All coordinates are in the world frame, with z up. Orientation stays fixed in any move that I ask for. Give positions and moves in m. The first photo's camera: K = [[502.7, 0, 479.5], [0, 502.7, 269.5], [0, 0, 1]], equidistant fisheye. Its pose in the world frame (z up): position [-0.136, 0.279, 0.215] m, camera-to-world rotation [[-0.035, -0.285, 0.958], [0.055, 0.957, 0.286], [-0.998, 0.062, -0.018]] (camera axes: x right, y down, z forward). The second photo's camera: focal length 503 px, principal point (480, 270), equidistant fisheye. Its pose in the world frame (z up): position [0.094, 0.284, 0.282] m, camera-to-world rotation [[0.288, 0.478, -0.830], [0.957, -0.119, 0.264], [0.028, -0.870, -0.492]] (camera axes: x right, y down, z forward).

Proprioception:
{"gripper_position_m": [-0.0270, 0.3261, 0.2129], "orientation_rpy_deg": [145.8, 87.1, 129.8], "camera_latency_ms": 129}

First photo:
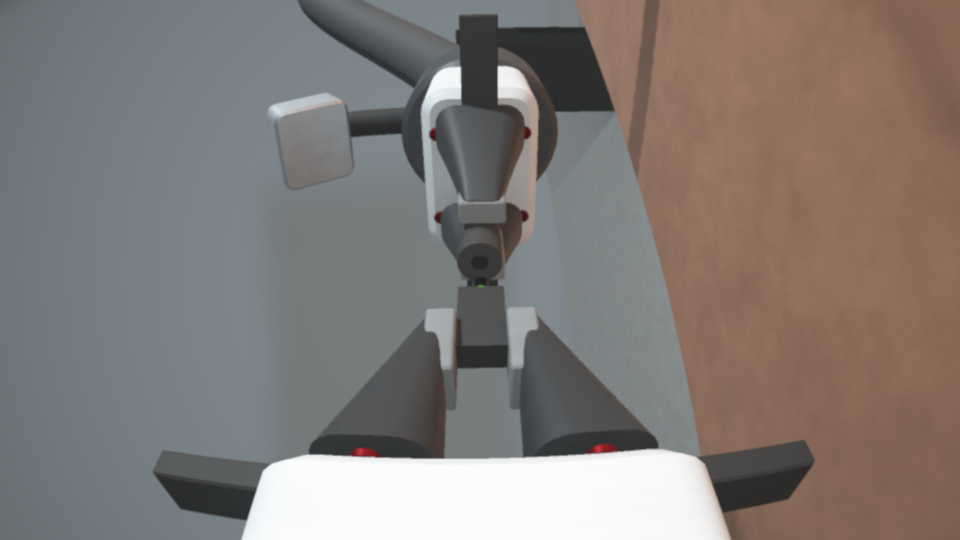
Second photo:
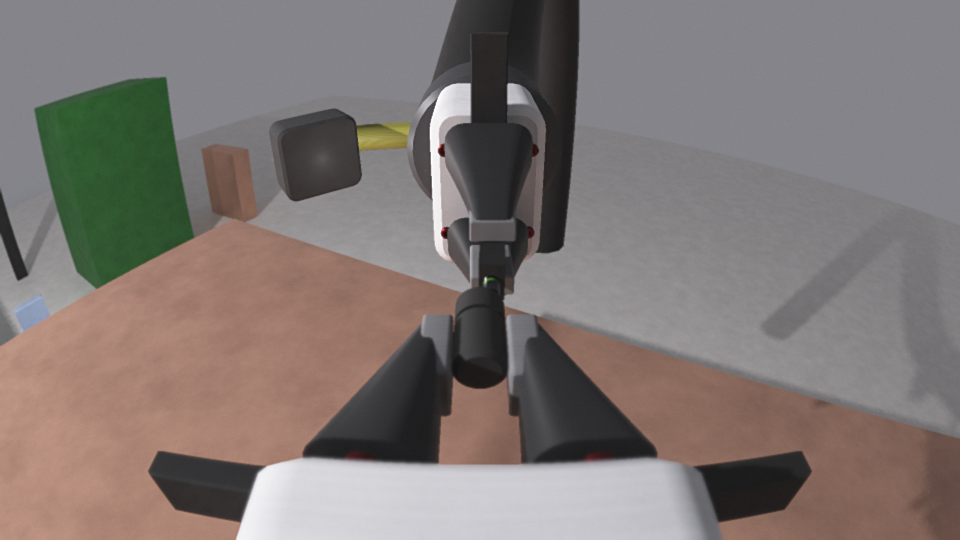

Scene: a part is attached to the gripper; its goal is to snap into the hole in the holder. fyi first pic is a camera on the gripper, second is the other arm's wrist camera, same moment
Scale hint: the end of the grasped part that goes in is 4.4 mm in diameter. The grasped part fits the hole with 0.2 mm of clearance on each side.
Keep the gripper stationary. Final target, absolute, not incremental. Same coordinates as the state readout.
[-0.0270, 0.3261, 0.2129]

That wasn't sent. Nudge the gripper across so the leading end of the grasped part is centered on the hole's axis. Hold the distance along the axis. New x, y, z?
[-0.0278, 0.3233, 0.2130]
